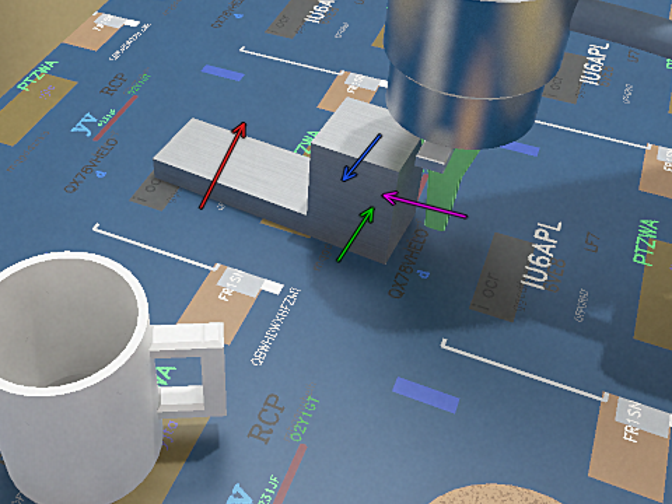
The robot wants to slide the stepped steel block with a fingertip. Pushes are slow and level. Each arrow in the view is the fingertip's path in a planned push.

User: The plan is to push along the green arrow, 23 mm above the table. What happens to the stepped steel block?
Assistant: It slides, and turns counterclockwise by about 10° (seen from above).
